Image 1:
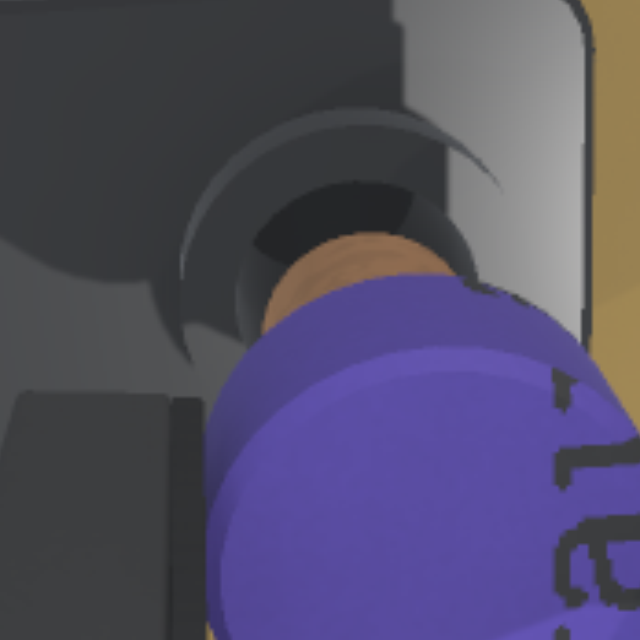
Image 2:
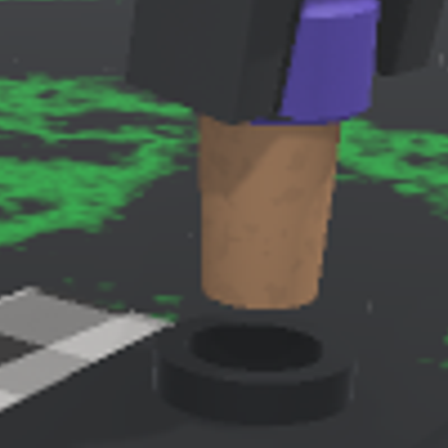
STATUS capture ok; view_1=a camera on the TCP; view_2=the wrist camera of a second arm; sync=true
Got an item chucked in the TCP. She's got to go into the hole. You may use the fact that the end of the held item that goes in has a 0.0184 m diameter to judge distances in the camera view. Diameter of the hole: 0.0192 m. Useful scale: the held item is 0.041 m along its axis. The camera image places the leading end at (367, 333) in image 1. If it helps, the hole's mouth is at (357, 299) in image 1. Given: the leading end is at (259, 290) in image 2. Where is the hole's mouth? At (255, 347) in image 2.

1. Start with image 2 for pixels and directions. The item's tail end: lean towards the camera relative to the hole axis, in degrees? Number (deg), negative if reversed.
0
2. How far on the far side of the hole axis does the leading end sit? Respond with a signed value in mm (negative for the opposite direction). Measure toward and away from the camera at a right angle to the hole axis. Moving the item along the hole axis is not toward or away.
0.0
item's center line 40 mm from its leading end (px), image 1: (439, 572)
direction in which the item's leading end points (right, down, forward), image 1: [0.01, -0.36, 0.93]
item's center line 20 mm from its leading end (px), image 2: (269, 147)
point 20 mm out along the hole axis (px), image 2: (264, 207)
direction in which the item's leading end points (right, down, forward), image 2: [-0.03, 0.92, 0.40]
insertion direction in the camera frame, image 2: [-0.03, 0.92, 0.40]
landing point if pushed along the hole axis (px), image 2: (256, 347)
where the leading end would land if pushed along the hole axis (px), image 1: (357, 300)
